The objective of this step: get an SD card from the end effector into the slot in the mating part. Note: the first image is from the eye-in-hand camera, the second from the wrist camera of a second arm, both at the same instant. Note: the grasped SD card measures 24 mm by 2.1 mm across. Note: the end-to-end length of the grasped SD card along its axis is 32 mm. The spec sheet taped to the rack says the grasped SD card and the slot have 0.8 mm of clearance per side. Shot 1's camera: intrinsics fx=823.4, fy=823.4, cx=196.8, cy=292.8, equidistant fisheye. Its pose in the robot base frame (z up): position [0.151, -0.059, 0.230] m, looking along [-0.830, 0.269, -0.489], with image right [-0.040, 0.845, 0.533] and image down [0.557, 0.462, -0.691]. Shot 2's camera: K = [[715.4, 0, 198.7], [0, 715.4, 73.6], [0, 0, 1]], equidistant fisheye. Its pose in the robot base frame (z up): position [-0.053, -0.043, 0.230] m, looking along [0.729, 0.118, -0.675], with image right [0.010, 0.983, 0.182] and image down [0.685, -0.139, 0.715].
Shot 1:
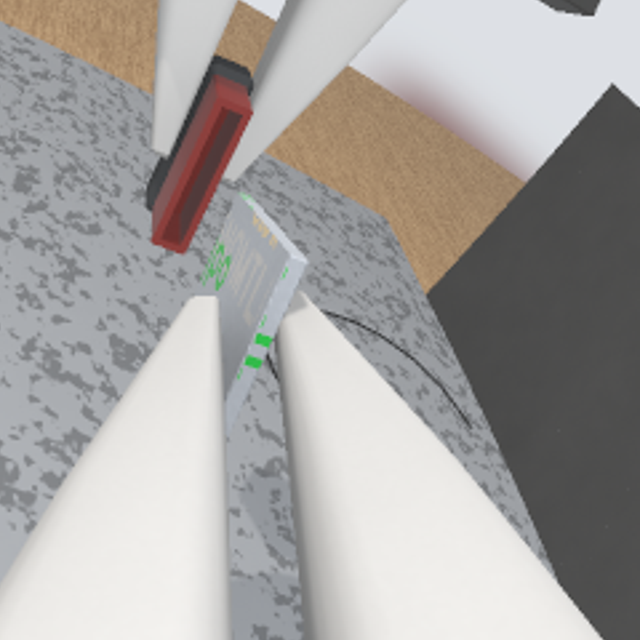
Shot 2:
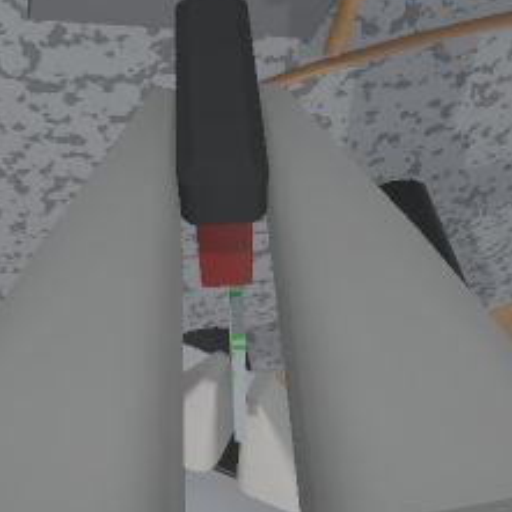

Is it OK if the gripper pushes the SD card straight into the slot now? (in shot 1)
No. Tilt the SD card's rear end 6.0 deg left and 12.0 deg farther from the camera, pivoting on its leading end. Shift the SD card 3.0 mm closer to the camera. Then push it straight in.
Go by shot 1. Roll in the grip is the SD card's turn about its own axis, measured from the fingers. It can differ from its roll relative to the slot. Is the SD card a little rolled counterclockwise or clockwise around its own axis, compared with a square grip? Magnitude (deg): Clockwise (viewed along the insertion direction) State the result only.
26.7 deg clockwise
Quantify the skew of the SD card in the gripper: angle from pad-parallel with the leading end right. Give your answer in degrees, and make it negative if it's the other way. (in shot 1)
-7.9
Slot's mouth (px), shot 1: (200, 179)
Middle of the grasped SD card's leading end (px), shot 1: (210, 274)
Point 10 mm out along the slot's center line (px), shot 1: (202, 204)
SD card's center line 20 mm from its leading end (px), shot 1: (233, 324)
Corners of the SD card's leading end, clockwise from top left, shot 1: (237, 191), (251, 196), (184, 353), (171, 348)
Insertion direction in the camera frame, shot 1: [-0.02, -0.51, 0.86]
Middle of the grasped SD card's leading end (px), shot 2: (235, 282)
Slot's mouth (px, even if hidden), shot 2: (221, 197)
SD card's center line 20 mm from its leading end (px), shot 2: (236, 355)
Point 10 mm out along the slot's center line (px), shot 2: (223, 238)
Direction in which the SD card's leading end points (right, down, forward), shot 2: [-0.05, -0.87, -0.48]
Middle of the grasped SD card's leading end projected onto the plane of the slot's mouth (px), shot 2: (233, 183)
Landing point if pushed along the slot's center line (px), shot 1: (204, 195)
